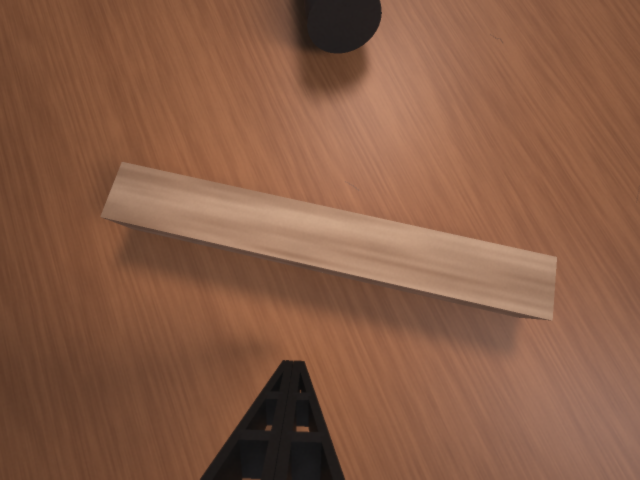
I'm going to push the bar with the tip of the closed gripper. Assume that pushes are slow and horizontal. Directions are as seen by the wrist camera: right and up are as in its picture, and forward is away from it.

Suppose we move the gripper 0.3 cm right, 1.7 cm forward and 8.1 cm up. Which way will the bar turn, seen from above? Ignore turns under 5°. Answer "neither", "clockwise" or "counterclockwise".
clockwise
